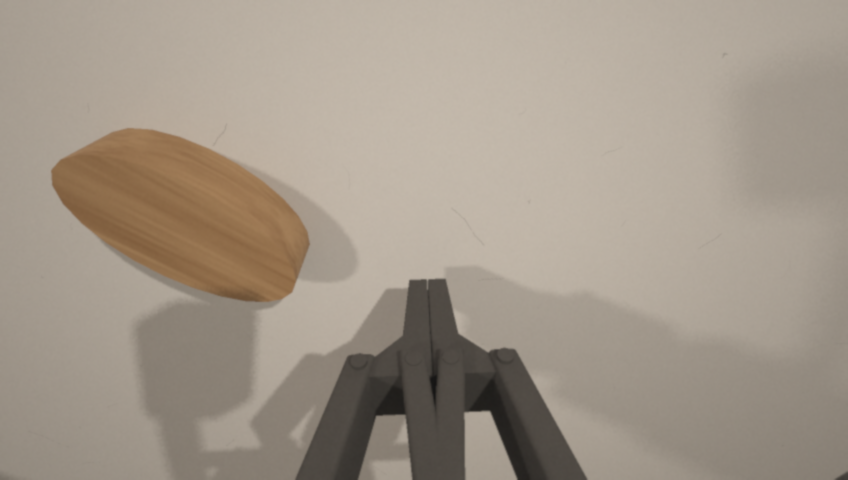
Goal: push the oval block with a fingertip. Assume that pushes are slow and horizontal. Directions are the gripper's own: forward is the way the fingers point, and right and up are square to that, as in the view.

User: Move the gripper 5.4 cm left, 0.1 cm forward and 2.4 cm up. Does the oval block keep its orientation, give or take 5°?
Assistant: Yes.

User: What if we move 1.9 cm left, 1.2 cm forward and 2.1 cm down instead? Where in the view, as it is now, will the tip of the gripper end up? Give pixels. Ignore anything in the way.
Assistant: [382, 315]

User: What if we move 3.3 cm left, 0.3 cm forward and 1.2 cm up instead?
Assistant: [334, 272]
